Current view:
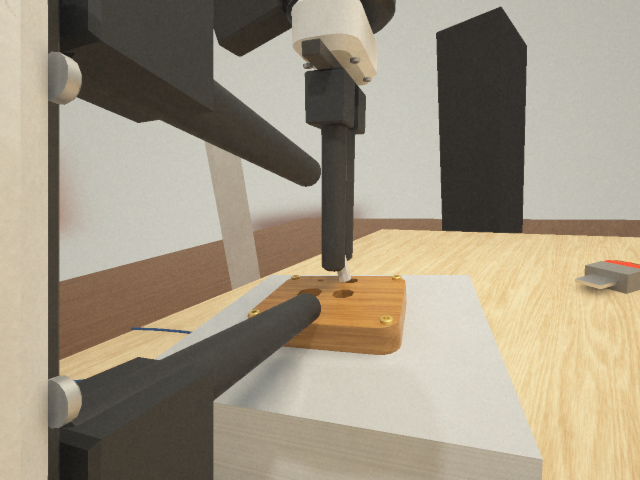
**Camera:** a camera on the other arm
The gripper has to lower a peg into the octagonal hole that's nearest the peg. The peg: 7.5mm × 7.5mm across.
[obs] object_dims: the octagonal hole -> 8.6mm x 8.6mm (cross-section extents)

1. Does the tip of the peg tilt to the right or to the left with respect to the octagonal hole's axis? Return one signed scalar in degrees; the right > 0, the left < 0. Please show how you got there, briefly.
Tip at [345, 280]
10 mm back along its center line: [341, 265]
If it were straight, that would be at [343, 265]
The difference has a component of 2.3 px to the left
At about 1.58 px/mm, that's 2.3 / 1.58 = 1.5 mm
Its top leans asin(1.5 / 10) = 9° that way, so its tip points to the right
Answer: 9
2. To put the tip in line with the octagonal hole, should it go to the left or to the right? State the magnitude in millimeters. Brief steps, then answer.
Tip at [345, 280], octagonal hole at [351, 280]
Gap along the axis ≈ 1.1 mm
Pushed straight in, it lands at [345, 281]
Its miss has a component of 5.6 px to the left
Scale that way ≈ 1.56 px/mm
Offset = 5.6 / 1.56 = 3.6 mm
Answer: right, 3.6 mm
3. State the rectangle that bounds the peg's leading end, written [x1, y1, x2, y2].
[340, 278, 350, 282]
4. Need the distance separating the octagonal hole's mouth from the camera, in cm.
19.6 cm
